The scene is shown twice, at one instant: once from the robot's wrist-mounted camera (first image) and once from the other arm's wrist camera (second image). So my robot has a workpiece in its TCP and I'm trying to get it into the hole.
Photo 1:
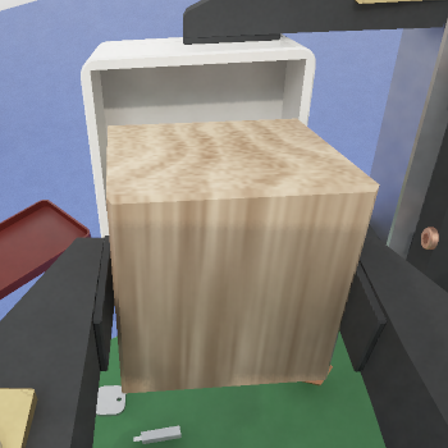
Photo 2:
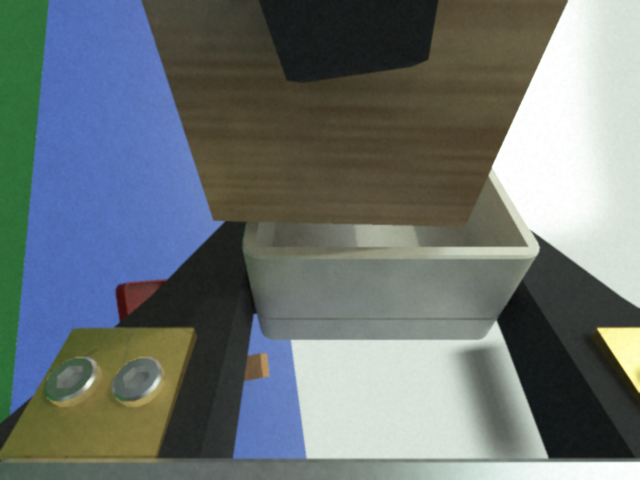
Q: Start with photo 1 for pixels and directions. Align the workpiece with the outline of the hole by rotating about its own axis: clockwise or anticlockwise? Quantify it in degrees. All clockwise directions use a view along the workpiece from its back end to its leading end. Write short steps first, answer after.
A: Across its leading end, its midline runs from (117, 212) to (279, 205)
Matched to the hole, that would run from (117, 215) to (279, 202)
So it's rolled about 2° clockwise
Answer: Anticlockwise, 2°
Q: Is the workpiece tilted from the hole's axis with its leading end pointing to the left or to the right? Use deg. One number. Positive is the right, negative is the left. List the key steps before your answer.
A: Leading end at (199, 208)
30 mm back along its center line: (227, 286)
If it were straight, that would be at (211, 287)
The difference has a component of 15.9 px to the right
At about 6.19 px/mm, that's 15.9 / 6.19 = 2.6 mm
Its back end leans asin(2.6 / 30) = 5° that way, so its leading end points to the left
Answer: -5
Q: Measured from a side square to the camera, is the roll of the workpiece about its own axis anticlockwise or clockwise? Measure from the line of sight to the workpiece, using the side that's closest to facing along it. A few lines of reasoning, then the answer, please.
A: Across its leading end, its midline runs from (117, 212) to (279, 205)
Square to the camera, that would run from (124, 238) to (278, 177)
So it's rolled about 21° clockwise
Answer: Clockwise
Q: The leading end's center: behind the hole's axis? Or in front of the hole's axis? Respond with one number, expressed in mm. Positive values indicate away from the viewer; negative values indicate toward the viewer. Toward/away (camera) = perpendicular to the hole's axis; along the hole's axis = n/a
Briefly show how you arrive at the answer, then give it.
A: Photo 1: leading end at (199, 208), hole at (196, 169)
Photo 2: leading end at (338, 151), hole at (376, 168)
Let g be the gap along the axis, d the offset away from photo 1's camera, and s the offset to the right in photo 1
s ≈ -0.9 mm
In photo 1 it looks 8.2 mm out along the axis: 0.35 g + 0.94 d + 0.01 s = 8.2
In photo 2 it looks 2.4 mm out along the axis: 0.83 g - 0.19 d - 0.52 s = 2.4
Solving: g = 4.0 mm, d = 7.2 mm
Answer: 7.2
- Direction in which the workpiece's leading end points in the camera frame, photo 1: [-0.07, -0.57, 0.82]
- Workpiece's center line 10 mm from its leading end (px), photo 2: (340, 98)
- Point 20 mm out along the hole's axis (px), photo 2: (391, 55)
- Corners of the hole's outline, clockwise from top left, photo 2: (277, 118), (456, 118), (528, 246), (254, 246)
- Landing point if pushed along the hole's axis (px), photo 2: (337, 169)
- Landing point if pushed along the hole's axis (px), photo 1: (197, 201)
